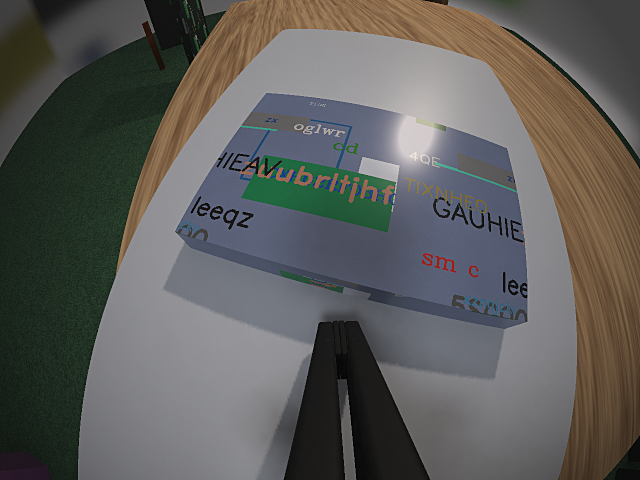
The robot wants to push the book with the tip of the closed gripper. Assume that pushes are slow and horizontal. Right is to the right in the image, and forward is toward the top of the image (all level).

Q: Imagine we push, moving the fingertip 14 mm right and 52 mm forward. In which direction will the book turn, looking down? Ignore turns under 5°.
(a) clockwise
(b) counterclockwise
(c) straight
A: c

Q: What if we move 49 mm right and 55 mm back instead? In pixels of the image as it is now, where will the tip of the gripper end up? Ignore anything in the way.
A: (442, 437)

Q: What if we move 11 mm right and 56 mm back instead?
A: (363, 449)

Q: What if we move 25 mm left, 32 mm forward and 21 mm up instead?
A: (279, 251)

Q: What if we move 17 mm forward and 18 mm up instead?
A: (339, 288)
